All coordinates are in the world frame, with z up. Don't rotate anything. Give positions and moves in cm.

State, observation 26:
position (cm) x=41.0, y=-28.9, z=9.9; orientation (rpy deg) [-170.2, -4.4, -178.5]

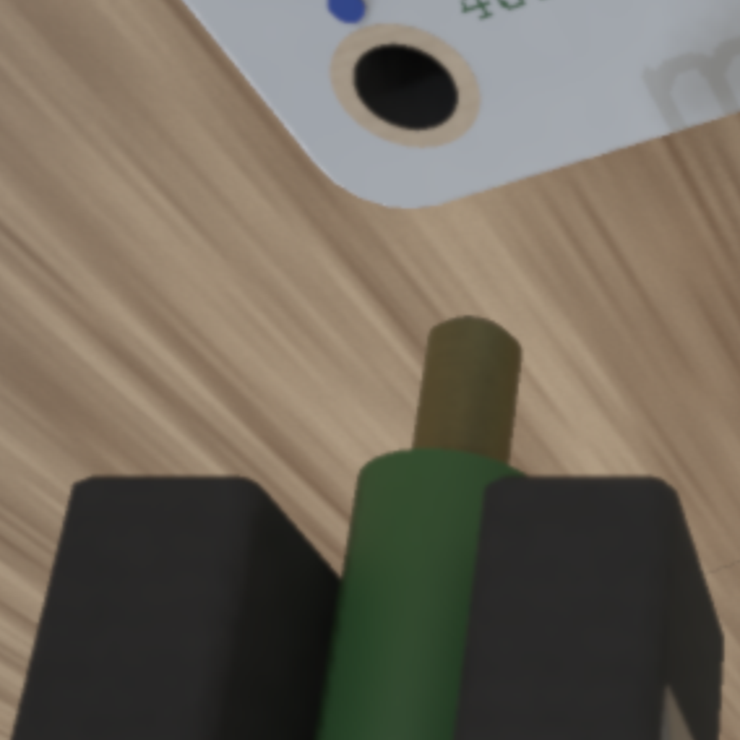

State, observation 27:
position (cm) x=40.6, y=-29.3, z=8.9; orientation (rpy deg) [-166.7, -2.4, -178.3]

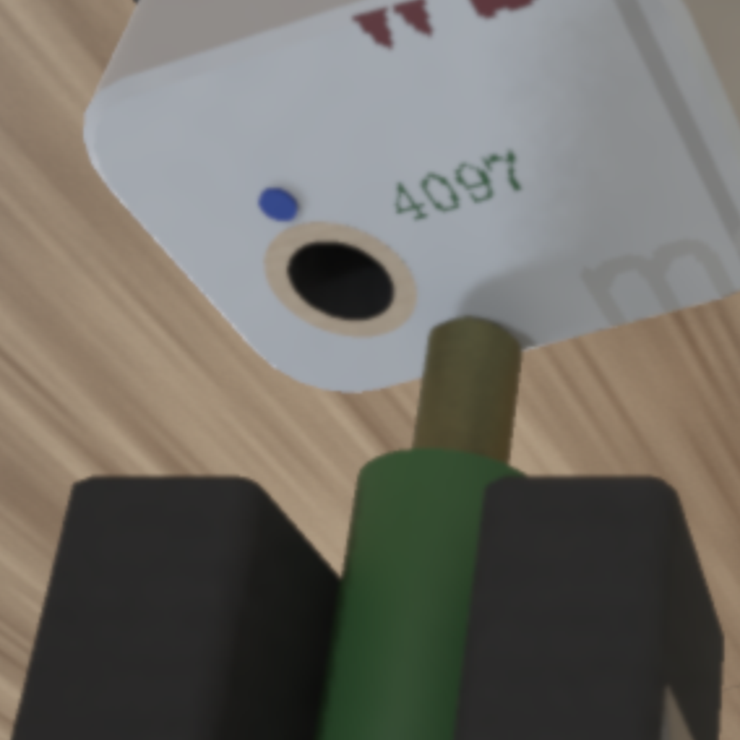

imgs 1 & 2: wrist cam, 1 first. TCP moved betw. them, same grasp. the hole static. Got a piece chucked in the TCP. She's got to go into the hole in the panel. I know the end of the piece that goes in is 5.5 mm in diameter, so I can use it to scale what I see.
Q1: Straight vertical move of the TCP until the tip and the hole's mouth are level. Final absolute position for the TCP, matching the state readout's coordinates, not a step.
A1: x=40.6, y=-29.3, z=8.8
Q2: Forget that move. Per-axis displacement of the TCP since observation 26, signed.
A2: x=-0.4, y=-0.4, z=-1.0
